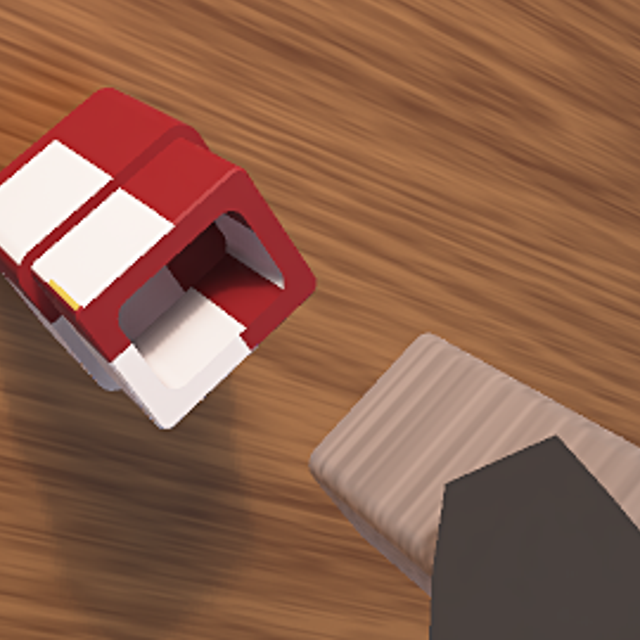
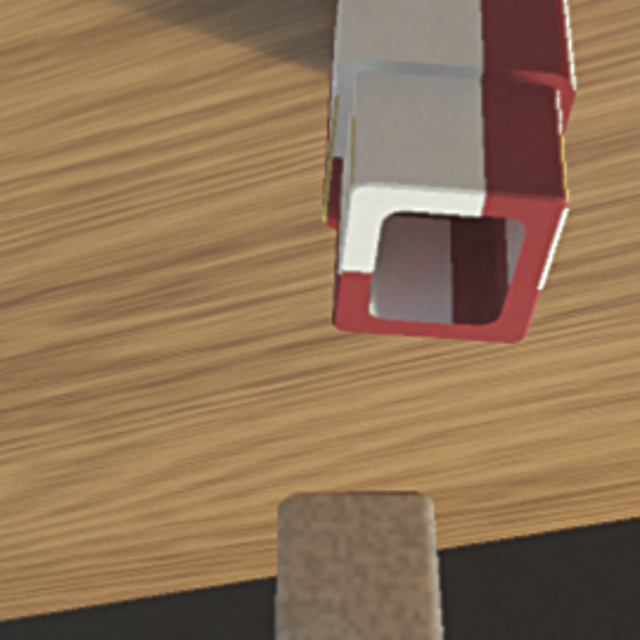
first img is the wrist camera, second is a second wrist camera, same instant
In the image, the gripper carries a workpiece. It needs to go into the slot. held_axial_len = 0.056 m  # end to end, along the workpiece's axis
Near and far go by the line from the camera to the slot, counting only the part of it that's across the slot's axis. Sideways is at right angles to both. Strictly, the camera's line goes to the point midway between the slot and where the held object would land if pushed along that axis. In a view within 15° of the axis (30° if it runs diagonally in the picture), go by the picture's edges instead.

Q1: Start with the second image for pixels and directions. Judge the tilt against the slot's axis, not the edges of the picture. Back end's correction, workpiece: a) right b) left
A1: b
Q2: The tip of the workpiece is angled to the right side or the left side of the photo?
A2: It is angled to the left side.
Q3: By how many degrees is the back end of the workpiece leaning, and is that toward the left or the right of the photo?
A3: 3°, toward the right.
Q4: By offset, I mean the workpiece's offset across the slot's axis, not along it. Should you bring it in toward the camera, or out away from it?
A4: In toward the camera
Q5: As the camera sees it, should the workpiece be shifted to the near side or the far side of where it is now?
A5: the near side
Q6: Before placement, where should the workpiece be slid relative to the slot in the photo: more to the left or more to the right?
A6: It should be slid more to the right.
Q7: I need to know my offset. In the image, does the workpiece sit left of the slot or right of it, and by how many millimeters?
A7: Left of it, 9.6 mm
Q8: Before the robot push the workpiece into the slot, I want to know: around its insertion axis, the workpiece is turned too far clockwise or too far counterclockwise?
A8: Too far counterclockwise
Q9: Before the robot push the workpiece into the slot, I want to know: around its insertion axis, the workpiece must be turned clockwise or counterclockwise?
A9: Clockwise
